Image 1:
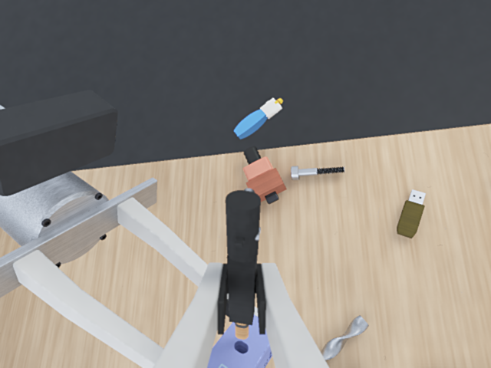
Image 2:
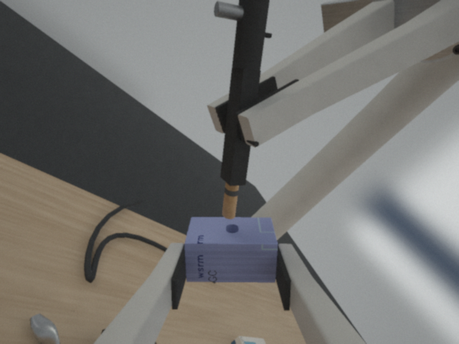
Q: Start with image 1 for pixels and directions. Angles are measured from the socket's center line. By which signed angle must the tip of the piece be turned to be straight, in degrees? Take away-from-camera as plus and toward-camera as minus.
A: -5.9°
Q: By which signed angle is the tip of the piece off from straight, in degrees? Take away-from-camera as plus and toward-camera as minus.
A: +5.9°
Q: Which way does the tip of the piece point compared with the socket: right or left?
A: Right
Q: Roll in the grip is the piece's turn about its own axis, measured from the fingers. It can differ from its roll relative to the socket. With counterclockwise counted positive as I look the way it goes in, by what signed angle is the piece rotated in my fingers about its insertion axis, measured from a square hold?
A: -9.7°
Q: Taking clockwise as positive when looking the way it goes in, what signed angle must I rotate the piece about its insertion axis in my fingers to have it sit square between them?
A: -9.7°
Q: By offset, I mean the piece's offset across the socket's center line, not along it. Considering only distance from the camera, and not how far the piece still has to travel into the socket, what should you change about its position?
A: Move it closer to the camera
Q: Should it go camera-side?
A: Yes.
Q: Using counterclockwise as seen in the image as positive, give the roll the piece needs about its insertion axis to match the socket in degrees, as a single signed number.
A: -23.9
